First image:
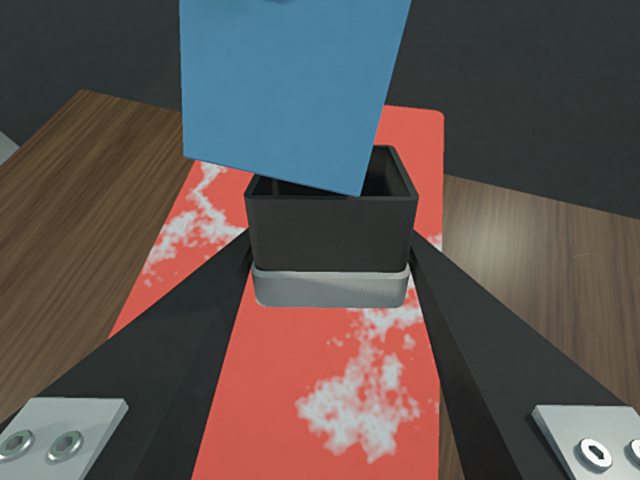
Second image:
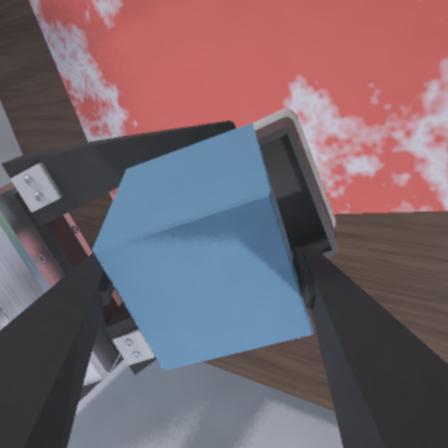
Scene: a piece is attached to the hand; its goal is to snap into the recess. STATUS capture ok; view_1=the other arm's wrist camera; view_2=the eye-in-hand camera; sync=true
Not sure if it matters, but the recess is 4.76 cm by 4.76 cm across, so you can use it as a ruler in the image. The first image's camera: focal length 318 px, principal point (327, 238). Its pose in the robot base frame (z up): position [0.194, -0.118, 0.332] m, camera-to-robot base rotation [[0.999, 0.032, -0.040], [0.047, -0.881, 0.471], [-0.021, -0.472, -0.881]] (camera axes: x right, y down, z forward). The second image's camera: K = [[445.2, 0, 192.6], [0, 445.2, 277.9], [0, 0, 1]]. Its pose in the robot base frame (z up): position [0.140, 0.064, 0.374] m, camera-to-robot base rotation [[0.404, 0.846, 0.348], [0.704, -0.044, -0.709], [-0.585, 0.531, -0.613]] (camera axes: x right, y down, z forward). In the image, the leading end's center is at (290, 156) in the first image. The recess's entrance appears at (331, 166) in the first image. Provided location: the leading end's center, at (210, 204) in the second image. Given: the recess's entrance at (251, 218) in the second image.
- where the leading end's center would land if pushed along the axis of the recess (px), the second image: (213, 198)
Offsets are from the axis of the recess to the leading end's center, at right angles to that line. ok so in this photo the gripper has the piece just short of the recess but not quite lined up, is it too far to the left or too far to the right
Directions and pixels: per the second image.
too far to the left
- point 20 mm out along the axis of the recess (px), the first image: (332, 107)
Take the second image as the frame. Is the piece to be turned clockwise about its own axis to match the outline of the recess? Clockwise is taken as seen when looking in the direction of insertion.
no
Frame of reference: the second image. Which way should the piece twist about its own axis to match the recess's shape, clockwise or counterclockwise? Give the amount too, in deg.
counterclockwise, 6 degrees
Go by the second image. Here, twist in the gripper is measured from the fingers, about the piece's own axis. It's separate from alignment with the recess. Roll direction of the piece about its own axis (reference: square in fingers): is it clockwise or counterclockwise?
counterclockwise
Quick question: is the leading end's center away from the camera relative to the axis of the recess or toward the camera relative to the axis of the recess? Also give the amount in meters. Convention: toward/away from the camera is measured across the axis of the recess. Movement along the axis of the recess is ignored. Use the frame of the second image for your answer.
toward, 0.0027 m
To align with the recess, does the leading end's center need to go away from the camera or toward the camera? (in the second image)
away
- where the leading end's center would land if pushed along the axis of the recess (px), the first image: (291, 177)
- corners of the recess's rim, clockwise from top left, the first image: (275, 145), (388, 146), (411, 196), (251, 195)
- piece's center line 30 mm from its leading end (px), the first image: (305, 49)
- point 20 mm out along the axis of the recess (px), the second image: (247, 237)
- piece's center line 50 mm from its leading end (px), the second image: (209, 282)
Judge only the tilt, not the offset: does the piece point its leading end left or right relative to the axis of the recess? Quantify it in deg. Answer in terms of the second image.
left, 10 degrees
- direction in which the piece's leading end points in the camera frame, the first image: [-0.19, 0.85, 0.49]
